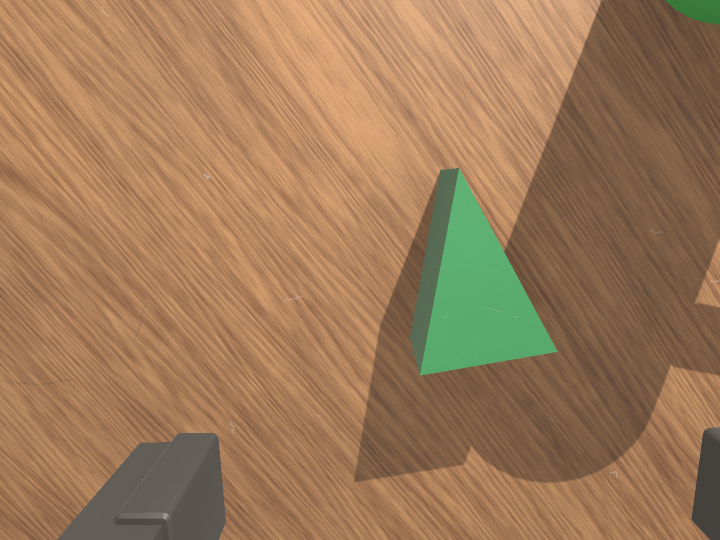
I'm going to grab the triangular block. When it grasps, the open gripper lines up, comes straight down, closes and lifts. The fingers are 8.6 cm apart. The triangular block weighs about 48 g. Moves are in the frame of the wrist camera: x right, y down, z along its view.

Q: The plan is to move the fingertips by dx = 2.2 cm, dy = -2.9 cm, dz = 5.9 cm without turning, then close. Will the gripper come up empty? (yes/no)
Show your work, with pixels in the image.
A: Open fingertips: (348, 299) and (626, 295)
Their height above the table: 4.0 cm
Way in: clear.
Between the pads: nothing. They close 0.3 cm short of it.
Answer: yes

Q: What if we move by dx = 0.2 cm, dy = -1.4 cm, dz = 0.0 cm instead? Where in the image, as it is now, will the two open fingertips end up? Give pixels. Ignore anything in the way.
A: (233, 405) and (706, 400)
